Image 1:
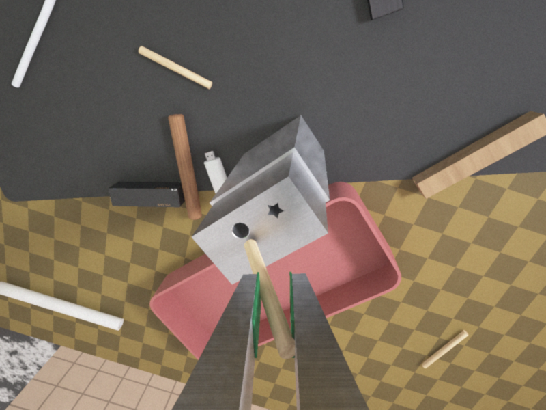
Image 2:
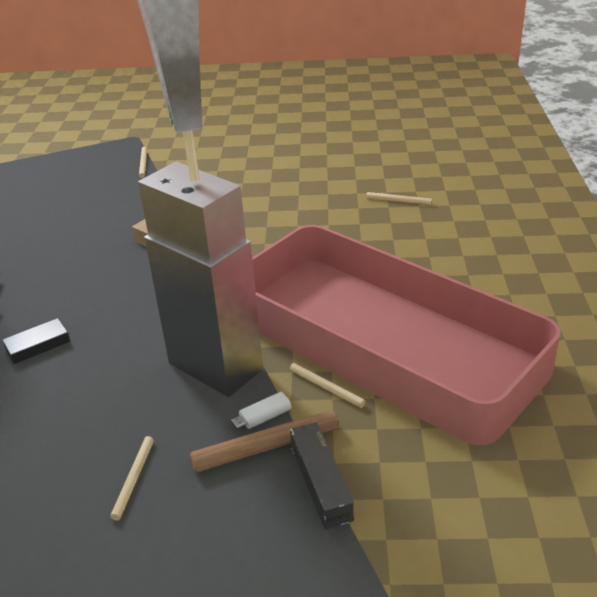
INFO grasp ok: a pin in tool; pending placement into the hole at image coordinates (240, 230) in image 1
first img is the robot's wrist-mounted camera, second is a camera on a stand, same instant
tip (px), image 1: (250, 245)
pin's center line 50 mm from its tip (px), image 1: (281, 331)
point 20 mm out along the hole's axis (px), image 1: (230, 255)
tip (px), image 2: (195, 180)
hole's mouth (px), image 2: (187, 190)
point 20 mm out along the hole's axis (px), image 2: (183, 157)
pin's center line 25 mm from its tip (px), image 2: (188, 135)
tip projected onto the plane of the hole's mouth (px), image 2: (195, 184)
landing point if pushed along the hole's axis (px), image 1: (251, 241)

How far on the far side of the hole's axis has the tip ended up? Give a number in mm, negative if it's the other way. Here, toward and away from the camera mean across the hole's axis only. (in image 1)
+3.4

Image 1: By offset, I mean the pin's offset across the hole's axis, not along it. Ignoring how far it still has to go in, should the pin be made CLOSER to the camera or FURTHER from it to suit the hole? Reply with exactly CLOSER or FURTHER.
CLOSER

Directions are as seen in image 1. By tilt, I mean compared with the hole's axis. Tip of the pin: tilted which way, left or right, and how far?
19.9° to the left

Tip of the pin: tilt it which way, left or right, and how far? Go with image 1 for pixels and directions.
19.9° to the right

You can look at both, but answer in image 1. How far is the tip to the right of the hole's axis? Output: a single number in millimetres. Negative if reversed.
+6.1

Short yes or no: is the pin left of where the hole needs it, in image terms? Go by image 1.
No

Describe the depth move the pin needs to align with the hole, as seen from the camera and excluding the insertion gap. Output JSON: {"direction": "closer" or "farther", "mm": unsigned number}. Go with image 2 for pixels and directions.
{"direction": "closer", "mm": 5.1}

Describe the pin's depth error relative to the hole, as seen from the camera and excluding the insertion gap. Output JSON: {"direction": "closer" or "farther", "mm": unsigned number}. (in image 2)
{"direction": "farther", "mm": 5.1}
